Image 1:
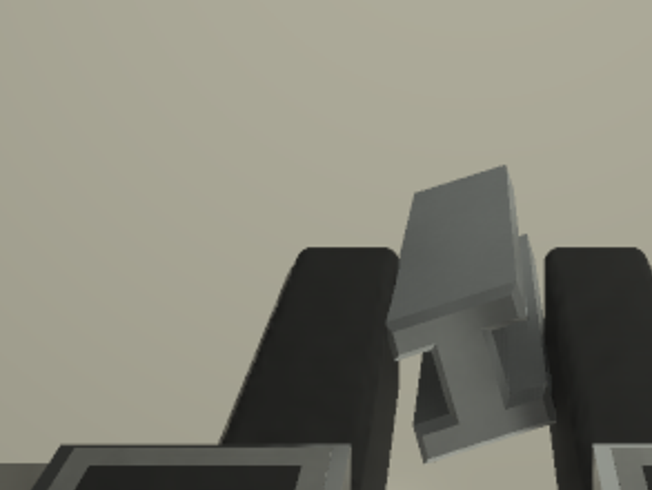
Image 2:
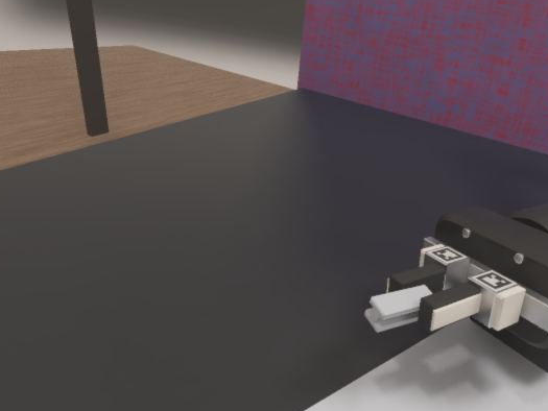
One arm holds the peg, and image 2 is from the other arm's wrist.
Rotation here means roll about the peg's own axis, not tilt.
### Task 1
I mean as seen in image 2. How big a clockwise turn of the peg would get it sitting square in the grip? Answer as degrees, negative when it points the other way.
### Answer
-17
